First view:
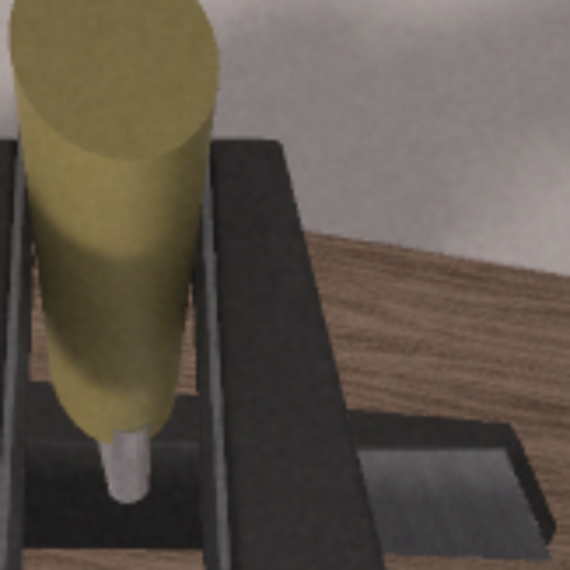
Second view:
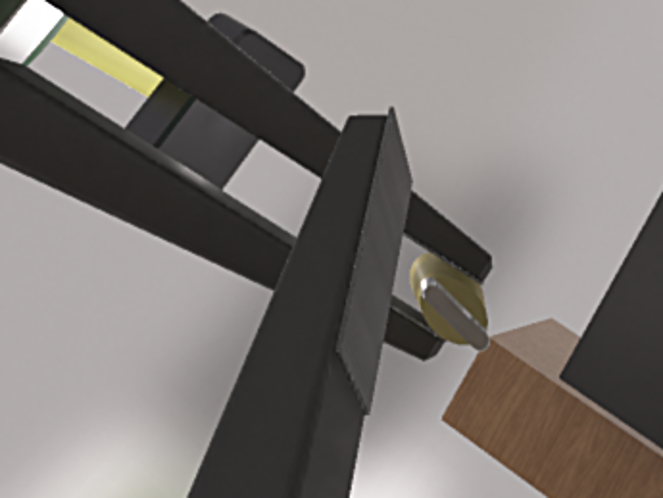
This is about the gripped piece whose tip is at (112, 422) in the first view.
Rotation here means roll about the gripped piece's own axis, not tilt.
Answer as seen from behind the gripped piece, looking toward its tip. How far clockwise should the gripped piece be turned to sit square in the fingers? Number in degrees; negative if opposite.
12

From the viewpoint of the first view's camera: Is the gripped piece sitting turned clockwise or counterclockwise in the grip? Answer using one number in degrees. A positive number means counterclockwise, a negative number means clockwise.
12

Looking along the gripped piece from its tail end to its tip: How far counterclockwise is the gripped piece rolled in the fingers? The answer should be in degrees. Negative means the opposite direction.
12
